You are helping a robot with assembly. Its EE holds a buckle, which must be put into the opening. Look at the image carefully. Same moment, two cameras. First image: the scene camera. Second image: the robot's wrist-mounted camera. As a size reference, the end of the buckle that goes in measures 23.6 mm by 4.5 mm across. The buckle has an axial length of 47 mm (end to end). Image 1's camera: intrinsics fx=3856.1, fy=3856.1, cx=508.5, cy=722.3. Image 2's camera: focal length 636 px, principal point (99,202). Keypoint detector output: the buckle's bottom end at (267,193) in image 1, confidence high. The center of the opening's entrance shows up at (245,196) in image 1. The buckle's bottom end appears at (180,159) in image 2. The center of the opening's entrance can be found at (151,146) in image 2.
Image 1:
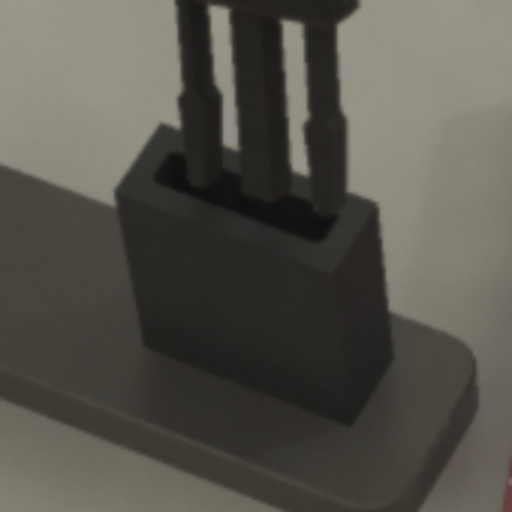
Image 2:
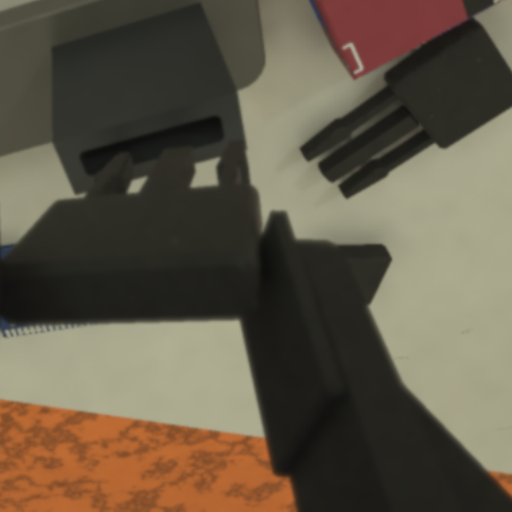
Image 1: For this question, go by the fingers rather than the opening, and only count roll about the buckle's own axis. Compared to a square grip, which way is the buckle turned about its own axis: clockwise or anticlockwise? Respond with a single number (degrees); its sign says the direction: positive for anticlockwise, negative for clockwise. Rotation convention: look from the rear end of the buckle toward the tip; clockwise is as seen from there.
14
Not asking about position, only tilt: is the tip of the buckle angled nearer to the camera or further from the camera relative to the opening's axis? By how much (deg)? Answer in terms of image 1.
nearer, 27 deg
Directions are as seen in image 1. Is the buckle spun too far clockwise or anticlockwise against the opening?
clockwise
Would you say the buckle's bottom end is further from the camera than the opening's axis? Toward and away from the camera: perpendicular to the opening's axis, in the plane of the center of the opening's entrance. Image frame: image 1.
no
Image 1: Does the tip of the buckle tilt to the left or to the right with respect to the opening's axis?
left
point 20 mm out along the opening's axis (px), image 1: (230,94)
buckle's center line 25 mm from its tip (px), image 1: (254,6)
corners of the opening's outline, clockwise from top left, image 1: (170,148), (342,212), (321,245), (149,181)
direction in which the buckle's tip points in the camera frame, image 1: [0.03, 0.85, 0.53]
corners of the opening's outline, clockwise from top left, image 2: (77,152), (220,113), (225,140), (87,177)
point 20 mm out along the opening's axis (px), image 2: (167,227)
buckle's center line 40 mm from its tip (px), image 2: (129,265)
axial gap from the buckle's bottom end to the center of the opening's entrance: 4 mm
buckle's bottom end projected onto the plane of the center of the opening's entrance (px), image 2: (176,144)
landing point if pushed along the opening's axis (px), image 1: (270,214)
